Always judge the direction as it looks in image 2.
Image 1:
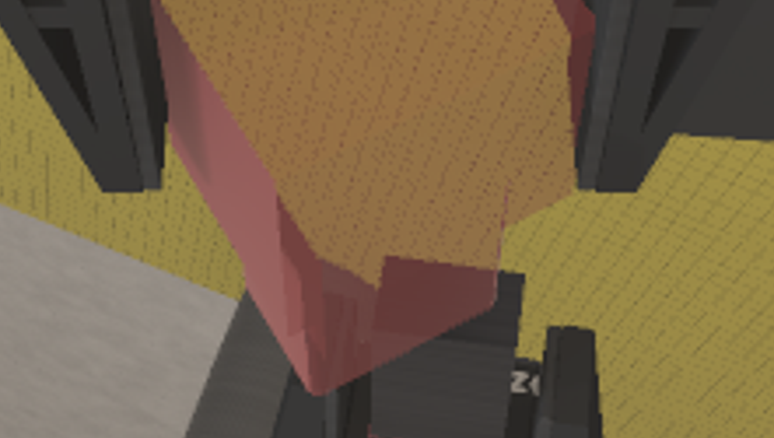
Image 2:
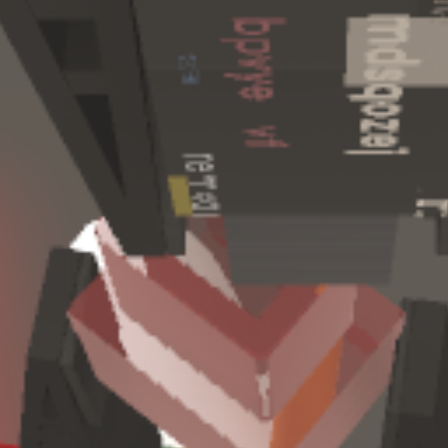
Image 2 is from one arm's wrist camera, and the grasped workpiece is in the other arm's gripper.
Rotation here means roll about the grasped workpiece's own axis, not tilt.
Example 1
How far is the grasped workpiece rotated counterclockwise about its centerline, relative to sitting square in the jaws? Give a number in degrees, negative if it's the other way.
-30
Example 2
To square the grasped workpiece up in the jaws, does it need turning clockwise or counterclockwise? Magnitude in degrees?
counterclockwise, 30°
